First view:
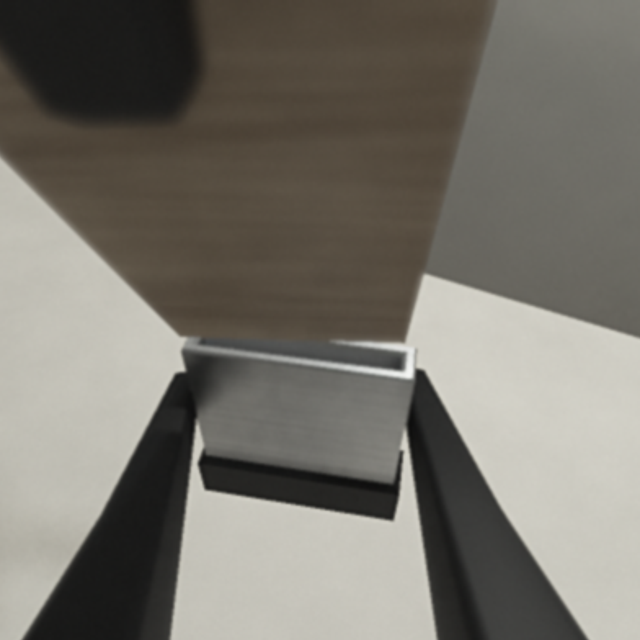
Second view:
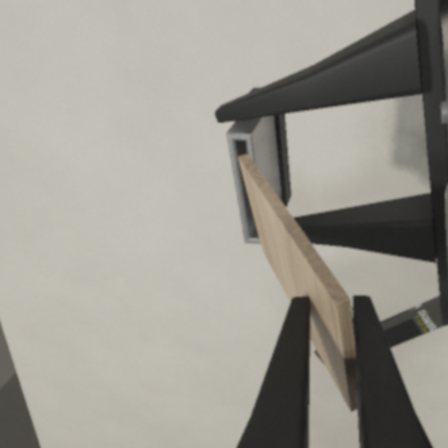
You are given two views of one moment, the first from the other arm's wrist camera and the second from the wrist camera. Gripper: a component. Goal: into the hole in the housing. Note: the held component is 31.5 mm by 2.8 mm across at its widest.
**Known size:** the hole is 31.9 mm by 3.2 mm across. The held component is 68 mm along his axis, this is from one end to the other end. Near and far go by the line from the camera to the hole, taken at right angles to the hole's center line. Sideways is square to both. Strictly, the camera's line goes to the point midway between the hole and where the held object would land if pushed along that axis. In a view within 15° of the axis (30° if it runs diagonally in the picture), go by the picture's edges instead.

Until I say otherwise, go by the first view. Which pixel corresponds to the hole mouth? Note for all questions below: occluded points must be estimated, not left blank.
(299, 348)

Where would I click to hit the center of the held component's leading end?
(290, 331)

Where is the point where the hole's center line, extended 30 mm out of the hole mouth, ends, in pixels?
(294, 158)

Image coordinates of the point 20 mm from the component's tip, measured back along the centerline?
(267, 268)

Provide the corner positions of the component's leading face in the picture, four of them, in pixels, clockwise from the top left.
(181, 318), (405, 324), (405, 343), (179, 337)

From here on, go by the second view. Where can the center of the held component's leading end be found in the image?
(256, 207)

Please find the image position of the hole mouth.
(247, 194)

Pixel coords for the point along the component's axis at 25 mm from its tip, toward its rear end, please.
(282, 250)

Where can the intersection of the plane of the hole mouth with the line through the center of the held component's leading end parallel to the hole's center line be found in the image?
(262, 195)

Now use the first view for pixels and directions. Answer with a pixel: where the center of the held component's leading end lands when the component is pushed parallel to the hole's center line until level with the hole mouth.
(292, 368)

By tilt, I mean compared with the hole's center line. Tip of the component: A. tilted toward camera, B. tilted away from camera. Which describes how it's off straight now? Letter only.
B

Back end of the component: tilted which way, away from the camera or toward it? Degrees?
Toward the camera, 28°

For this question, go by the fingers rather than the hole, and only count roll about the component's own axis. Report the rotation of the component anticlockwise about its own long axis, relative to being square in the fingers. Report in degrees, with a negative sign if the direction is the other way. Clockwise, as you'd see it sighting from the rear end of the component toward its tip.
6

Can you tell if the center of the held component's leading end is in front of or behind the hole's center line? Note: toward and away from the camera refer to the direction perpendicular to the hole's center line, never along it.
in front

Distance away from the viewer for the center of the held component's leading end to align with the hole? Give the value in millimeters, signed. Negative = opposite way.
4.4

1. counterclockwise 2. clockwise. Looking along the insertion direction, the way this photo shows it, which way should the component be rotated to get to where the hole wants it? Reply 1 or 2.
2

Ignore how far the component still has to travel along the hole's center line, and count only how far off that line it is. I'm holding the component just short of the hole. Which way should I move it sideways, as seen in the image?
Right.

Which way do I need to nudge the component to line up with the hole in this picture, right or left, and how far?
Right, 1.1 mm

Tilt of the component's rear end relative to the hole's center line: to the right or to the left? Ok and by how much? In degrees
6° left

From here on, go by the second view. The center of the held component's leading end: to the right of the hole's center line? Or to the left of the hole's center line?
right
